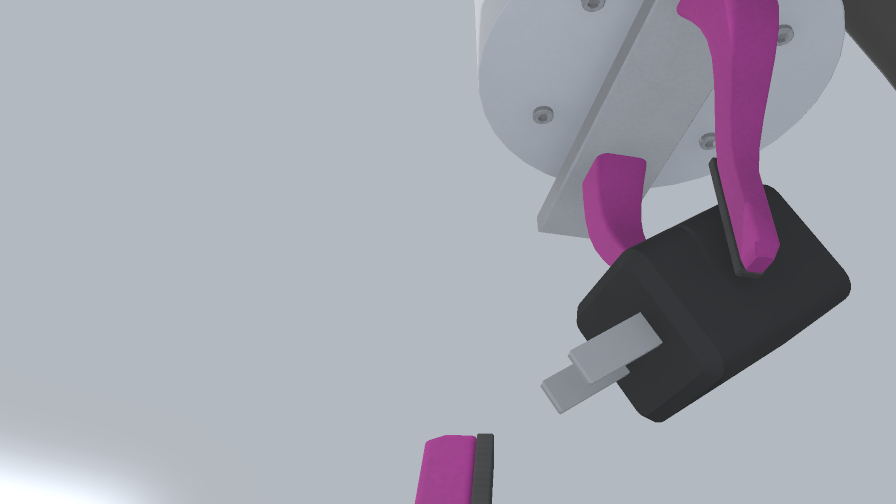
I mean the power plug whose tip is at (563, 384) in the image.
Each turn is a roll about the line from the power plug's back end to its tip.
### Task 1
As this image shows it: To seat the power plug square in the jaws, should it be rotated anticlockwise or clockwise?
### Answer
Anticlockwise
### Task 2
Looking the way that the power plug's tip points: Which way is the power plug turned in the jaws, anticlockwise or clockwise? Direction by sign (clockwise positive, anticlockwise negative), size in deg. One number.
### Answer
-5
